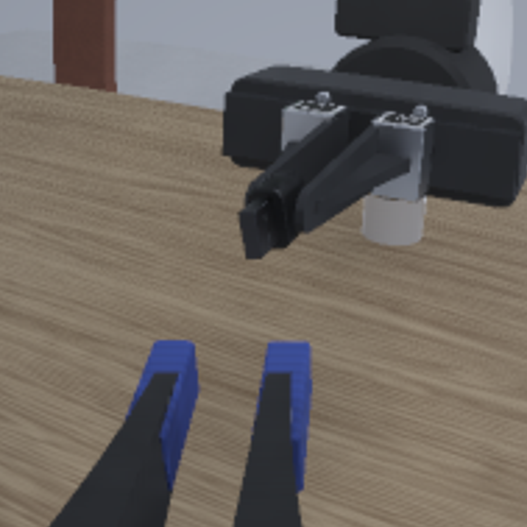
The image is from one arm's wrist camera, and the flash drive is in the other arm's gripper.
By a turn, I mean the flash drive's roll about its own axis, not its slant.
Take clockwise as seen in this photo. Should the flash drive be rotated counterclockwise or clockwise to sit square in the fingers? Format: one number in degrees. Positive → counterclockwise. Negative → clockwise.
-12
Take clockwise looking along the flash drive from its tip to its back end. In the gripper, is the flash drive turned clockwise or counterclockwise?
Counterclockwise
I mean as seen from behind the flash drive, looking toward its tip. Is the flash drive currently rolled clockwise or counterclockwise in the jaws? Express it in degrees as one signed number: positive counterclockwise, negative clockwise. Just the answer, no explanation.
-12
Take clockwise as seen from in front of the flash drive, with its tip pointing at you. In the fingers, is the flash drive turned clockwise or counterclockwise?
Counterclockwise
